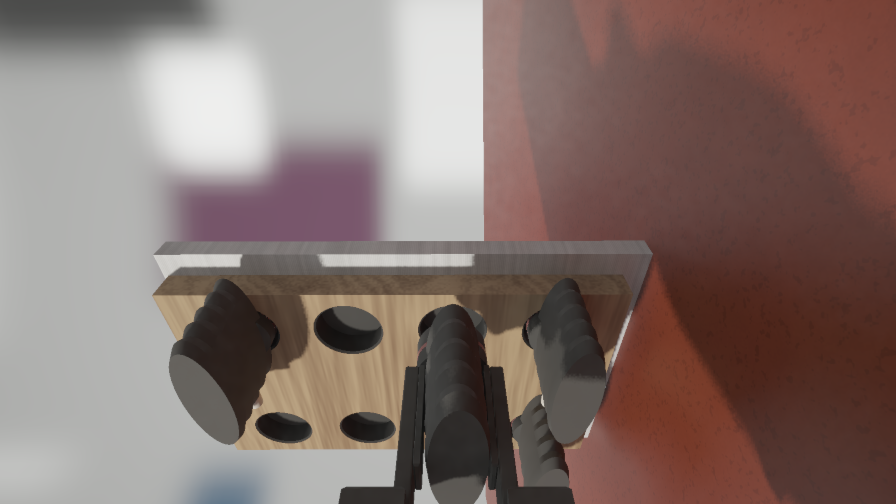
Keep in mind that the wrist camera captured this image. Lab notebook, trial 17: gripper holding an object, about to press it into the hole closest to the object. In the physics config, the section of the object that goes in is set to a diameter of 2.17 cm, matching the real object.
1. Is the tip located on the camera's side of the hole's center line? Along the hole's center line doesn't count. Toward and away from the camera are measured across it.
yes
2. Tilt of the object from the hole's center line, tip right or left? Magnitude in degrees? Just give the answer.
left, 2°
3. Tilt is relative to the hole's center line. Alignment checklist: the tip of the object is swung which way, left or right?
left
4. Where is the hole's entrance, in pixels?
x=452, y=330
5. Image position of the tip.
x=451, y=343
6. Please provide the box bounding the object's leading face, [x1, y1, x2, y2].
[419, 321, 482, 364]
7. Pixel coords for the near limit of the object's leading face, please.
x=450, y=321
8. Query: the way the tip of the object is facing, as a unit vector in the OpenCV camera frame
[-0.04, -0.58, 0.81]
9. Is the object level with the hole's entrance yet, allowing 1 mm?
no
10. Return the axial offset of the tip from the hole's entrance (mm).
18.3 mm
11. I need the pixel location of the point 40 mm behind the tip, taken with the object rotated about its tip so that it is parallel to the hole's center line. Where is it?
x=452, y=466
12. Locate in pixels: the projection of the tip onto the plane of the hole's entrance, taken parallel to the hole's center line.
x=450, y=304
